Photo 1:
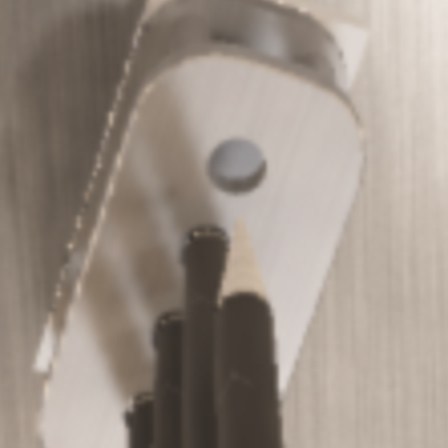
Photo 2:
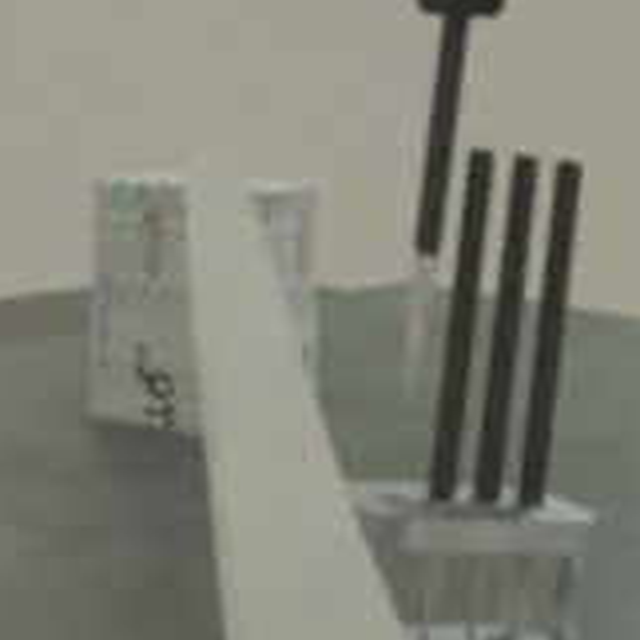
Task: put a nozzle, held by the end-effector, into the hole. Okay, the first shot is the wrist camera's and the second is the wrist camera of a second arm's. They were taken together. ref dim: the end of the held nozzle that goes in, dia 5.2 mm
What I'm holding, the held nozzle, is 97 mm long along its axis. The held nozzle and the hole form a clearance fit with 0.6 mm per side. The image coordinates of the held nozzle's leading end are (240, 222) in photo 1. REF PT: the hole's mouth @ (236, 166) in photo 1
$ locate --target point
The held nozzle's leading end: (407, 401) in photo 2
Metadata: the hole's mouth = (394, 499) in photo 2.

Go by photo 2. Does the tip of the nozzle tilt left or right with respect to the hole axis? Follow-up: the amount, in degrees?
Left, 0.3 degrees
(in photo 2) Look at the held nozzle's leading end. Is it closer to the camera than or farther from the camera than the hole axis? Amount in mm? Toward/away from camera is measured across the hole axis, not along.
0 mm
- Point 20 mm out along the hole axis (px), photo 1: (240, 222)
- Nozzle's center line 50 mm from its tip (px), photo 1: (248, 402)
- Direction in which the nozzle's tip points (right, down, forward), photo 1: [-0.02, -0.42, 0.91]
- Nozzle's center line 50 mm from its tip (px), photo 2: (440, 143)
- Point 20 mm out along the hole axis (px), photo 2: (406, 394)
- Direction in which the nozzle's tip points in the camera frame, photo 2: [-0.14, 0.99, -0.07]
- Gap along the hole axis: 19 mm
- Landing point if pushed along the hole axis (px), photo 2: (395, 499)
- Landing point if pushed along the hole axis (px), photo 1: (236, 171)
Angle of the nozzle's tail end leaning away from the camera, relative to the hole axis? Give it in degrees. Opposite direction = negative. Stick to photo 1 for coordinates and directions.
-0.1
